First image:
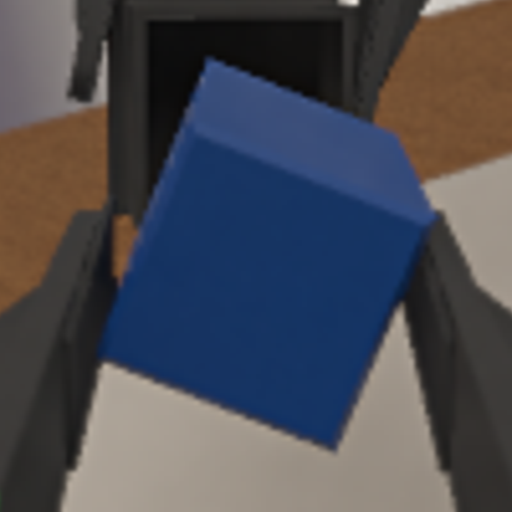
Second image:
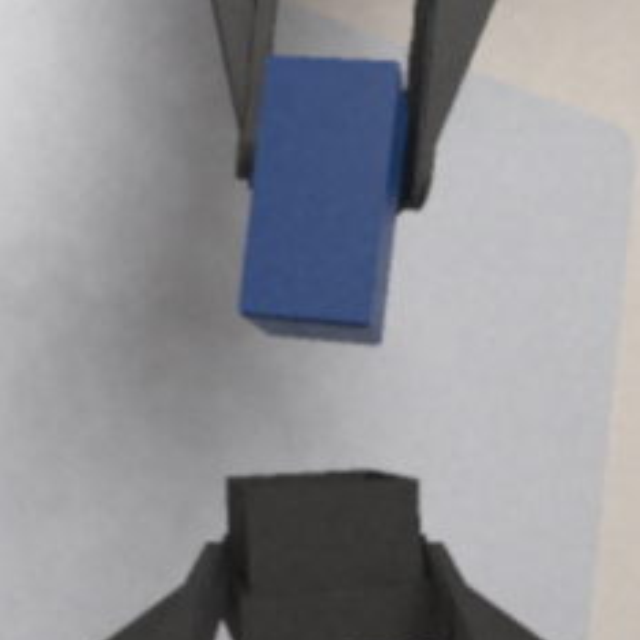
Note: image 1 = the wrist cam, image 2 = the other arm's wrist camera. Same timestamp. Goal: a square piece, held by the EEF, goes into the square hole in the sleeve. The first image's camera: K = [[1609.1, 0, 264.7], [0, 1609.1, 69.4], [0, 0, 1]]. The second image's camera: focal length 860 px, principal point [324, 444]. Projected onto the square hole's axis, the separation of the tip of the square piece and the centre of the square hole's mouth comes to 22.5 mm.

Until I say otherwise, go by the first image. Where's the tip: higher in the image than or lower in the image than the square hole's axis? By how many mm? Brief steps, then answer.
Tip at [264, 187], square hole at [245, 117]
Gap along the axis ≈ 22.5 mm
Pushed straight in, it lands at [232, 150]
Its miss has a component of 32.0 px toward the bottom of the picture
Scale that way ≈ 8.8 px/mm
Offset = 32.0 / 8.8 = 3.6 mm
=> 3.6 mm lower
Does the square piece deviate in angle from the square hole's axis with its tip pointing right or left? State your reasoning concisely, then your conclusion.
Tip at [264, 187]
30 mm back along its center line: [264, 260]
If it were straight, that would be at [323, 255]
The difference has a component of 58.5 px left
At about 12.25 px/mm, that's 58.5 / 12.25 = 4.8 mm
Its back end leans asin(4.8 / 30) = 9° that way, so its tip points right
=> Right
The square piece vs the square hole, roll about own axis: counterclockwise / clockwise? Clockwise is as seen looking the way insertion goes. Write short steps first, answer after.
Across its tip, its midline runs from [178, 152] to [349, 221]
Matched to the square hole, that would run from [172, 186] to [356, 187]
So it's rolled about 22° clockwise
=> Clockwise
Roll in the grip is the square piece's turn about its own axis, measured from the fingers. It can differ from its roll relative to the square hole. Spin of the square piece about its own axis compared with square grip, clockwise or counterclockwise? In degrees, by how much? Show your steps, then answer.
Across its tip, its midline runs from [178, 152] to [349, 221]
Square in the fingers, that would run from [172, 186] to [356, 187]
So it's rolled about 22° clockwise
=> 22° clockwise
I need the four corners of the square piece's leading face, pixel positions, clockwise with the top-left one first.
[213, 67], [385, 137], [314, 304], [144, 236]
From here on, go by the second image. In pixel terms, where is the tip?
[313, 332]
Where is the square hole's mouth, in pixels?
[315, 477]
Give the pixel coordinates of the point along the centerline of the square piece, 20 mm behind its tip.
[328, 206]
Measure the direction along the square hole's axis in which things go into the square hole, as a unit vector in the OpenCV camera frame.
[0.04, 1.00, 0.04]
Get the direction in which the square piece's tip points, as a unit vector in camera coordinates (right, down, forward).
[-0.11, 0.99, -0.01]
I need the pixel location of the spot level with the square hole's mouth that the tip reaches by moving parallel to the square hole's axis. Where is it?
[319, 475]
